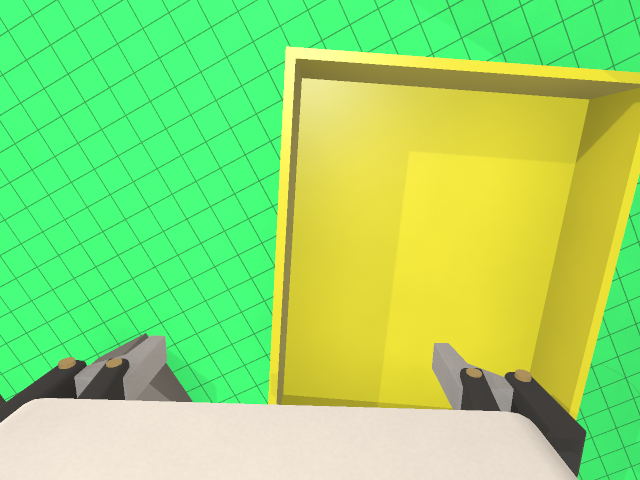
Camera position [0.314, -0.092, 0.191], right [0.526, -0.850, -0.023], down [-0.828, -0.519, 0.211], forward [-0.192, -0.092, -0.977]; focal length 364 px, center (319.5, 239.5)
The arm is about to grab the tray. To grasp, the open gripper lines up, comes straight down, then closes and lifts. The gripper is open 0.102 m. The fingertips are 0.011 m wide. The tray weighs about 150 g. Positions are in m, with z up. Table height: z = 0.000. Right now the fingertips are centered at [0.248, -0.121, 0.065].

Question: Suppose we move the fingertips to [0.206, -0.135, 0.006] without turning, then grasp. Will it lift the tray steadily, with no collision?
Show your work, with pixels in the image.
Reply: Open fingertips: [201, 365] and [381, 370]
Their height above the table: 0.006 m
Way in: clear.
The fingers overlap it by 0.032 m from their tips.
Width at the pads: 0.004 m
Once gripped, the pads press on it head-on.
Weight: about 150 g
Center of mass: [425, 265], 0.099 m horizontally from the middle of where it's gripped
The pads can hold that.
Answer: Yes.

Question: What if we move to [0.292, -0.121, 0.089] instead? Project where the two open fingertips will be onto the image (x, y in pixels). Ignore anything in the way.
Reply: [197, 275] and [543, 282]

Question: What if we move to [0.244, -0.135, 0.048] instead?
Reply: [208, 352] and [443, 359]
